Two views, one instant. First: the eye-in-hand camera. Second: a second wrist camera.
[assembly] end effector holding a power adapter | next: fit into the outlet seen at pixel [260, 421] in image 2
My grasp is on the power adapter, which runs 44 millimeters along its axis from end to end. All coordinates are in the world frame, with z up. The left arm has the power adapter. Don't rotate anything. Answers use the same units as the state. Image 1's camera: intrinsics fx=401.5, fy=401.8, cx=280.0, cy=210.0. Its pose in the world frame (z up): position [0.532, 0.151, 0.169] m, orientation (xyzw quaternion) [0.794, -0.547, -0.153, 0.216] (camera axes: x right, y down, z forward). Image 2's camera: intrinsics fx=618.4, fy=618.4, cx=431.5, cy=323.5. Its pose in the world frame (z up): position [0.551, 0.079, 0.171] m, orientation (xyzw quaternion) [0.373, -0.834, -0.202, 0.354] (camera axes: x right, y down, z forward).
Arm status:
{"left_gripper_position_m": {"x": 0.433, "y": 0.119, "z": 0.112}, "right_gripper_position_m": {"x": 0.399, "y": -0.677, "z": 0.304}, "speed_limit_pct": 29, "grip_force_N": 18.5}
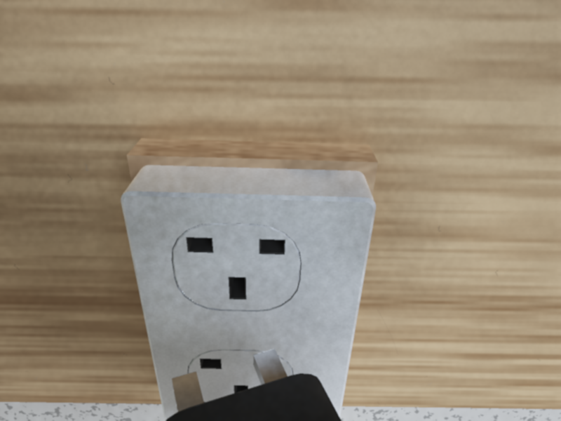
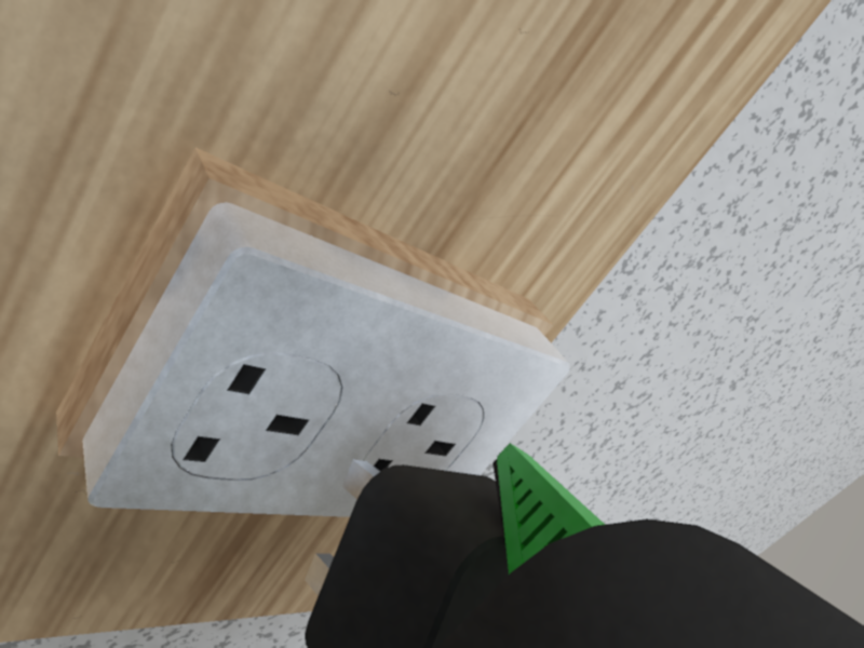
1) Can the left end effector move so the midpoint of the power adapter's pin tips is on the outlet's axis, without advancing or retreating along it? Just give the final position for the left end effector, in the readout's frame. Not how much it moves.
{"x": 0.452, "y": 0.125, "z": 0.112}
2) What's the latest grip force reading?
18.5 N
